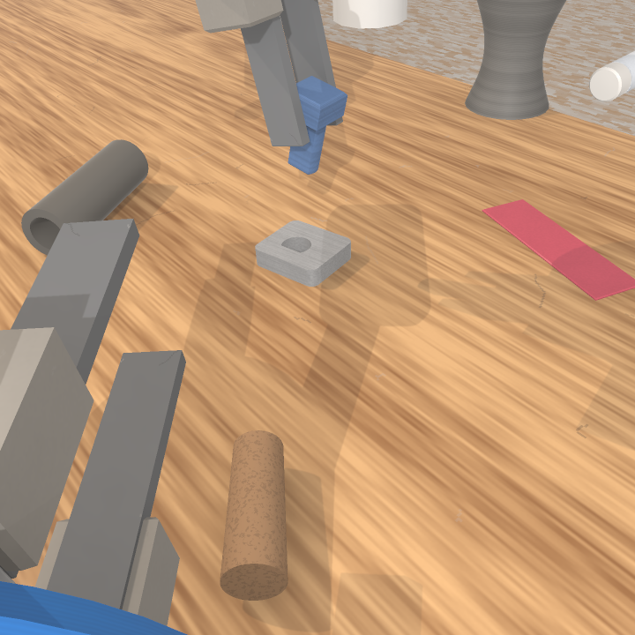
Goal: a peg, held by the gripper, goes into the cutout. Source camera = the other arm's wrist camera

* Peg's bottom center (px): (302, 166)
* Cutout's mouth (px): (296, 244)
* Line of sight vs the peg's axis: 57°
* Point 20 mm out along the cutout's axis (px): (292, 194)
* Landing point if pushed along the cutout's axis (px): (308, 254)
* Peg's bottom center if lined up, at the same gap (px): (290, 158)
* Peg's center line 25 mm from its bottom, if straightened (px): (298, 88)

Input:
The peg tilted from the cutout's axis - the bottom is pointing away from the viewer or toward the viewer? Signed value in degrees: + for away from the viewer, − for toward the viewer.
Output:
9

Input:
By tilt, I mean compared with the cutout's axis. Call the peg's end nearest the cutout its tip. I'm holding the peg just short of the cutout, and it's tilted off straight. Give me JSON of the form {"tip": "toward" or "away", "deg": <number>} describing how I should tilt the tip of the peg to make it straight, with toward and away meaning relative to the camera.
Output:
{"tip": "toward", "deg": 9}

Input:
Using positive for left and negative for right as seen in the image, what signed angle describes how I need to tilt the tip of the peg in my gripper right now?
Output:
-11°

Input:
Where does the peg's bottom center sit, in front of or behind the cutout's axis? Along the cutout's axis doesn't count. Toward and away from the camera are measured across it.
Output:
In front

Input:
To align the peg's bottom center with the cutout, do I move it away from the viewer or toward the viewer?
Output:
Away
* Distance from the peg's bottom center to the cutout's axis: 7.6 mm
